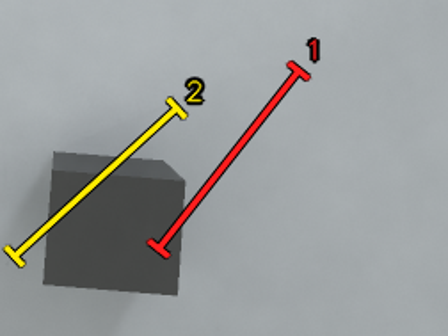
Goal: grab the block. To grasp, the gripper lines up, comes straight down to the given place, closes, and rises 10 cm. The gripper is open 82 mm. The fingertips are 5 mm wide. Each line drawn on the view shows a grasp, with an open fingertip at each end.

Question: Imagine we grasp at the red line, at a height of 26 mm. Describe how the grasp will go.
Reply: A finger hits the block on the way in.
